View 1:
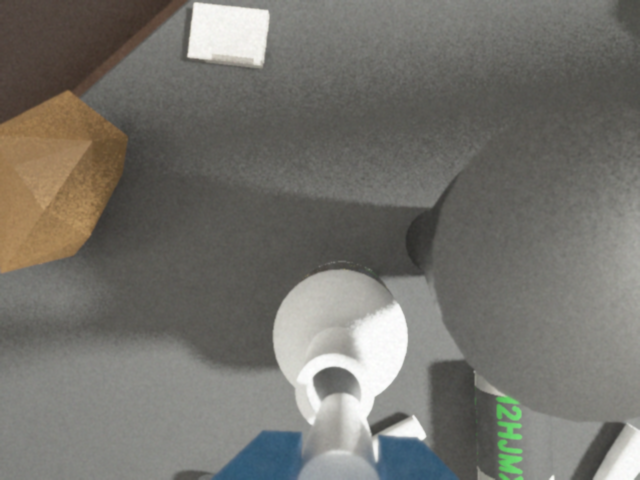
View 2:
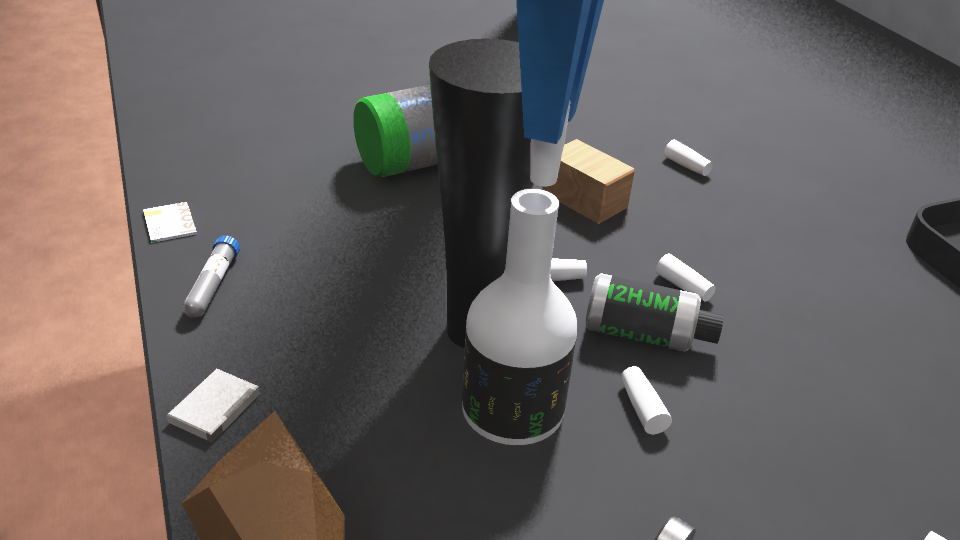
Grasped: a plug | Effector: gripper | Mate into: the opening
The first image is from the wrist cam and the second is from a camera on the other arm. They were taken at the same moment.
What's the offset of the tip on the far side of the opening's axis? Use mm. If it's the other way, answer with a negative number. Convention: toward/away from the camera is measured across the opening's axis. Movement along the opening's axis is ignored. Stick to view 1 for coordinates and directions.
1.8
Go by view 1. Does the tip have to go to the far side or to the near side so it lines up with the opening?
Near side
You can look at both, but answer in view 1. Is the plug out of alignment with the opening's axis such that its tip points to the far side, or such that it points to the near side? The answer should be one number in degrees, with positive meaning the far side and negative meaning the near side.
0
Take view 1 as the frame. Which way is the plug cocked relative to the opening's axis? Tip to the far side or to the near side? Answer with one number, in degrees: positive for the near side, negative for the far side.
0
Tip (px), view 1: [340, 416]
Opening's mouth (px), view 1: [334, 393]
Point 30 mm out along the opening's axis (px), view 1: [329, 450]
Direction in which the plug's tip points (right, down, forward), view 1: [0.05, -0.02, 1.00]
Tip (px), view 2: [543, 179]
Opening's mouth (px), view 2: [535, 201]
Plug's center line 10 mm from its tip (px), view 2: [546, 155]
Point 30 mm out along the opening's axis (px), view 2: [542, 129]
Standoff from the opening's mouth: 9.2 mm
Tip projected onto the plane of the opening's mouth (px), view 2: [541, 200]
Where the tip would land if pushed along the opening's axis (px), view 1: [341, 401]
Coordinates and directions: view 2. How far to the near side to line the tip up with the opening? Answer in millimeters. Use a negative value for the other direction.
1.1
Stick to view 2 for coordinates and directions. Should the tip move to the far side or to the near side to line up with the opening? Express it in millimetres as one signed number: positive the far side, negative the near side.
-1.1
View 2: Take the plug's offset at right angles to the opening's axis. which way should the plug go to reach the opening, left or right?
left
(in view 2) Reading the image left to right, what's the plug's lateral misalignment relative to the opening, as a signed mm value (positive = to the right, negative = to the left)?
+2.1 mm
